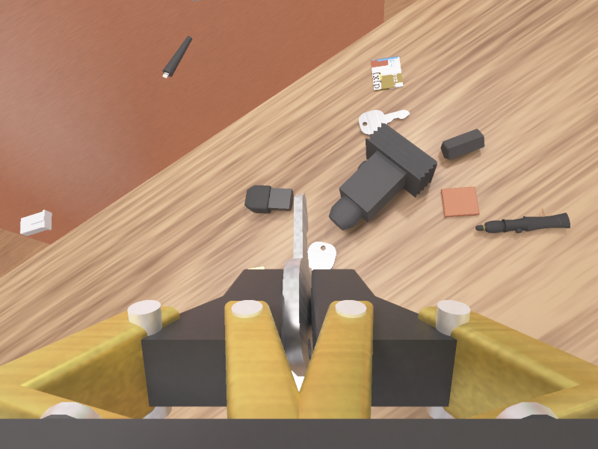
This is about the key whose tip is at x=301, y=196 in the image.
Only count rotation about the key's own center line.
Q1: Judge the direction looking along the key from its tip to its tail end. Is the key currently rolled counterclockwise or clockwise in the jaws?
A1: Clockwise
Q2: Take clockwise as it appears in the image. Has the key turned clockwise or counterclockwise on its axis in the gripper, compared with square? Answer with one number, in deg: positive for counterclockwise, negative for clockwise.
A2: 11.0
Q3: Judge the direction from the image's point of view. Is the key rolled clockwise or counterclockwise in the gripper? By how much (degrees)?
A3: Counterclockwise, 11.0°
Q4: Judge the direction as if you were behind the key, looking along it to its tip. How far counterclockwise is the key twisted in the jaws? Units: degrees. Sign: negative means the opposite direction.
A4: 11.0
